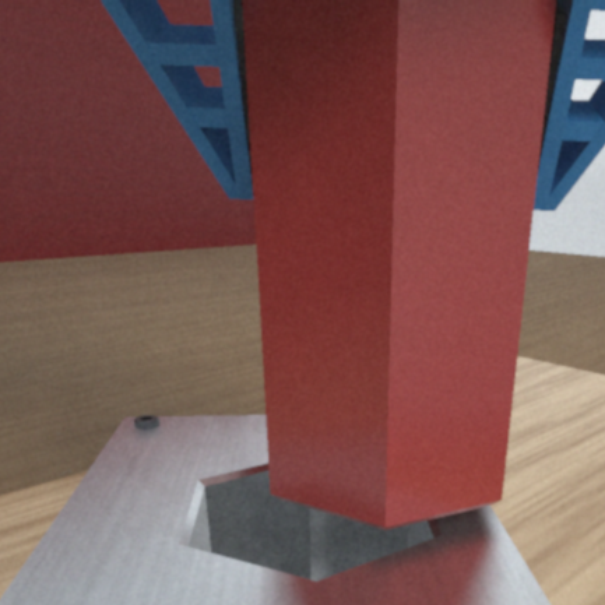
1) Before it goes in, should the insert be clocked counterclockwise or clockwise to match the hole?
counterclockwise
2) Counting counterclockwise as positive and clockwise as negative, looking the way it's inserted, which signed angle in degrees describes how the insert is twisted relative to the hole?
-8°
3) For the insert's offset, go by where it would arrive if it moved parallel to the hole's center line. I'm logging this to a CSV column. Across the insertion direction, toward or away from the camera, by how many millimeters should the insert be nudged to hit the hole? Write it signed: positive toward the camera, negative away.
7
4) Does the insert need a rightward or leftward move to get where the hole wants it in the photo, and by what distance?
Leftward, 12 mm
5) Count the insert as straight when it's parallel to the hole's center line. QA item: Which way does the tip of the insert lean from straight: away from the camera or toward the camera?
The tip leans 2° toward the camera.
